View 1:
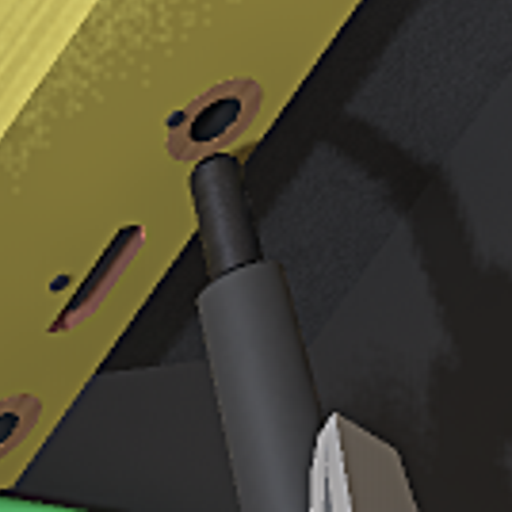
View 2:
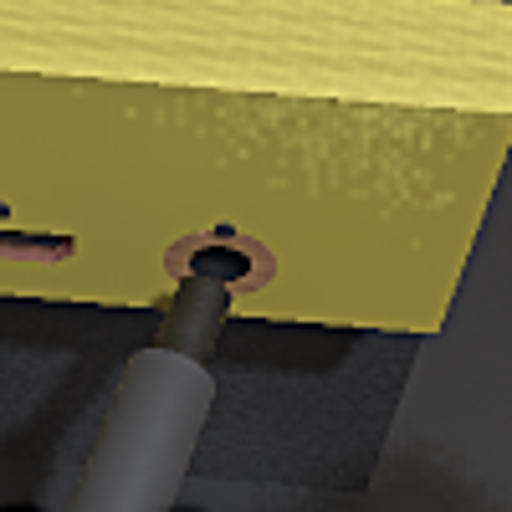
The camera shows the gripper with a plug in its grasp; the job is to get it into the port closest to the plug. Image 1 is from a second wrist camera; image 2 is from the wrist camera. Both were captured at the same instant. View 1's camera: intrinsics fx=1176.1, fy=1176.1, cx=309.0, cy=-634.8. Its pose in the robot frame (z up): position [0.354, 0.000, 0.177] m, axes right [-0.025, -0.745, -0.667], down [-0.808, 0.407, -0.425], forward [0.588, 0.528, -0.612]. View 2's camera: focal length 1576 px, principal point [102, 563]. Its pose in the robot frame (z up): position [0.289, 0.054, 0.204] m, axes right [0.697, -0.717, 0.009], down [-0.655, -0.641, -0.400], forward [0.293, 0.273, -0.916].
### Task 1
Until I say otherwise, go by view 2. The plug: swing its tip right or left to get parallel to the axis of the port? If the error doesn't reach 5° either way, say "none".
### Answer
left
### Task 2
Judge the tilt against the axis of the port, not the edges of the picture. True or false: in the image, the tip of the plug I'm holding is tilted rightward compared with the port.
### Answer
True
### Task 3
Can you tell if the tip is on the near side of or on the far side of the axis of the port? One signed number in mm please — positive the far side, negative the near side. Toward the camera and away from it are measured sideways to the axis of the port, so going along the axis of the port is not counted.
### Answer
-2
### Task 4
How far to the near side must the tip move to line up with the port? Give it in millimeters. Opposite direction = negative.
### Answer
-2
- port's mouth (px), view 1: [215, 119]
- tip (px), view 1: [211, 162]
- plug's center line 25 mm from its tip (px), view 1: [284, 468]
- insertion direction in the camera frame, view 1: [-0.48, -0.38, 0.79]
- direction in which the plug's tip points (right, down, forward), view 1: [-0.32, -0.56, 0.76]
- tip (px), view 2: [207, 286]
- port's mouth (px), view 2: [220, 264]
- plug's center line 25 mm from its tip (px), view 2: [123, 499]
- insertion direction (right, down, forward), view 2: [0.10, -0.91, 0.40]
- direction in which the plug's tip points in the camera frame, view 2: [0.34, -0.85, 0.39]
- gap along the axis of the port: 4 mm
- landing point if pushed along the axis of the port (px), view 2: [210, 251]
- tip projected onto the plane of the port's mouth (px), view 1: [195, 127]
